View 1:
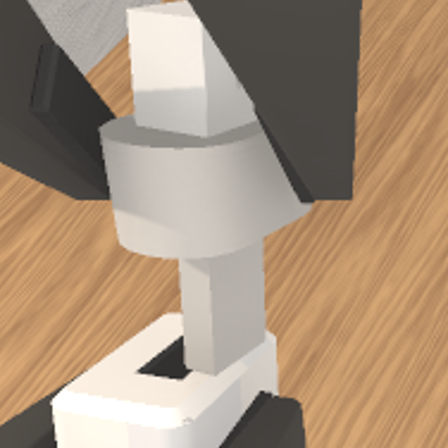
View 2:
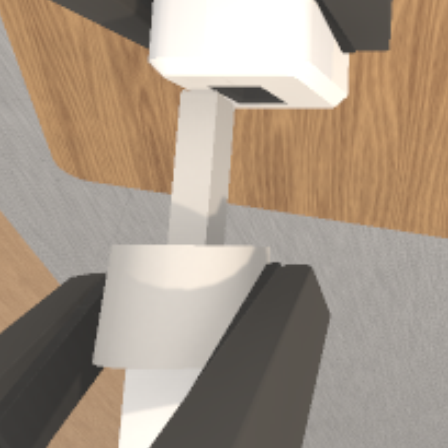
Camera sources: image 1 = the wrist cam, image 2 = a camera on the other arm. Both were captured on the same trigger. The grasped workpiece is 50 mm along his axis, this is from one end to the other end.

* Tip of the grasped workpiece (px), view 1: [227, 354]
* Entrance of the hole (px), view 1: [186, 353]
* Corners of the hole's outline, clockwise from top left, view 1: [141, 371], [192, 330], [227, 336], [179, 377]
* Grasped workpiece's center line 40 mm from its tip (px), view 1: [214, 80]
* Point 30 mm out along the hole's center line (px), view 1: [170, 152]
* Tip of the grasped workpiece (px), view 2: [209, 97]
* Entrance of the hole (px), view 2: [249, 95]
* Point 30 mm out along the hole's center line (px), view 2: [236, 313]
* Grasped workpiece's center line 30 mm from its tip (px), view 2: [191, 314]
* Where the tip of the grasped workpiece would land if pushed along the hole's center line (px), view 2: [209, 96]
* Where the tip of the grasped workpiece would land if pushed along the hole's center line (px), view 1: [227, 356]

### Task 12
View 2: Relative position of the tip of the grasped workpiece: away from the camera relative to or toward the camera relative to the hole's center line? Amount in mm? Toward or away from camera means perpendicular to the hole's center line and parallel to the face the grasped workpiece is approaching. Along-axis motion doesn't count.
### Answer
Away, 3 mm

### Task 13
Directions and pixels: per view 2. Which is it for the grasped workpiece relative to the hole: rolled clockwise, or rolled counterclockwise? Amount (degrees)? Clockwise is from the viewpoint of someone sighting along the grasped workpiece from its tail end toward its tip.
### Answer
Clockwise, 7°

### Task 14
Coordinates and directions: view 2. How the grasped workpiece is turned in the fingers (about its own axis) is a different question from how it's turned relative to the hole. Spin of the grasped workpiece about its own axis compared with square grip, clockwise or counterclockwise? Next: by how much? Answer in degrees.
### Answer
Clockwise, 21°

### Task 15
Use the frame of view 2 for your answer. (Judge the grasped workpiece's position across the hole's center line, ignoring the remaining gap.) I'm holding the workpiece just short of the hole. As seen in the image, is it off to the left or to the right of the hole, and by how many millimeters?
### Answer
To the left, 5 mm

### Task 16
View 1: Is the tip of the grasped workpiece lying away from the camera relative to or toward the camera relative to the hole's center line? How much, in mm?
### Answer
Toward, 2 mm

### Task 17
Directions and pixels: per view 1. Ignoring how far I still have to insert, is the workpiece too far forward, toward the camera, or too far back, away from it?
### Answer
It's too far forward.
